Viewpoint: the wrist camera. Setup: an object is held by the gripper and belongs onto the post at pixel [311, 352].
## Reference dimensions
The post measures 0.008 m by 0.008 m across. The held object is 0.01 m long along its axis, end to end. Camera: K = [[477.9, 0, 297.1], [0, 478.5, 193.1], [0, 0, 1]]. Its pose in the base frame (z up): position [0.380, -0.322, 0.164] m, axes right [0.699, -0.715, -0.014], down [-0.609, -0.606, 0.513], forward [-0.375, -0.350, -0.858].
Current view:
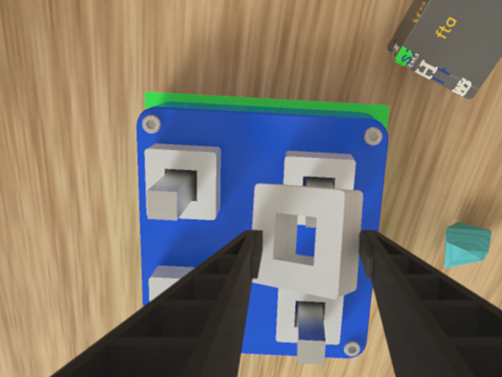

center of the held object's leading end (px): (315, 235)
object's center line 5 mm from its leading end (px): (304, 237)
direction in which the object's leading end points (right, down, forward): [0.51, 0.00, 0.86]
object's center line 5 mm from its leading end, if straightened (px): (316, 243)
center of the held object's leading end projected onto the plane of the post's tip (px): (312, 207)
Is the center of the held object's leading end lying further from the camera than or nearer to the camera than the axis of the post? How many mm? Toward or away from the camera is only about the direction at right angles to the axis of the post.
44.6 mm nearer
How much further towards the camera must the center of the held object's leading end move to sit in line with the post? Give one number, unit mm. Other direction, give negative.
-44.6
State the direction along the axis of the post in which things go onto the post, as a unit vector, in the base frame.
[-0.20, -0.17, -0.97]
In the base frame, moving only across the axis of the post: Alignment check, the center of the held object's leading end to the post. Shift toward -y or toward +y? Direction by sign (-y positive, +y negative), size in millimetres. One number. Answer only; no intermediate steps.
30.2
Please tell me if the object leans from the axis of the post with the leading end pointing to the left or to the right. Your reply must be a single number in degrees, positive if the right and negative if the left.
29.3
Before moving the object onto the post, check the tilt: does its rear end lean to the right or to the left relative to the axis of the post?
left
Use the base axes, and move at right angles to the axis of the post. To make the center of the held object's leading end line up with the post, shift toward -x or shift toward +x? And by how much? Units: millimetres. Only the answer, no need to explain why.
30.8 mm -x
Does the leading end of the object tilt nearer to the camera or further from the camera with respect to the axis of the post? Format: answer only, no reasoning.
further
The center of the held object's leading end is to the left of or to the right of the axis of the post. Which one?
right
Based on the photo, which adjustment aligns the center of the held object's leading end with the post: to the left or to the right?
left
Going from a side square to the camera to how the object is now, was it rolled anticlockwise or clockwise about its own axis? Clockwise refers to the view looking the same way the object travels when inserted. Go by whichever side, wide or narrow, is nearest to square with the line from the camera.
clockwise
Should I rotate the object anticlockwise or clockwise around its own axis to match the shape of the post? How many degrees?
3.2° clockwise
